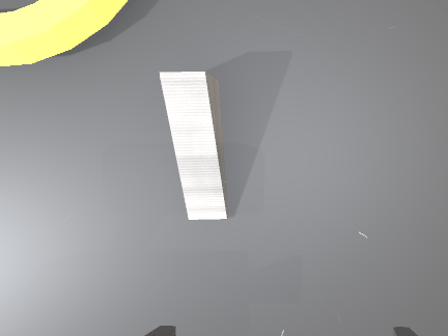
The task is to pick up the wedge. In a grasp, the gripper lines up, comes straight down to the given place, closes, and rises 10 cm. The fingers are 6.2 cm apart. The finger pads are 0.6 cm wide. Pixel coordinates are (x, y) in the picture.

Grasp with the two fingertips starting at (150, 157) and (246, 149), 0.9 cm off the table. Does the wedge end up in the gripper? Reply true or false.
true
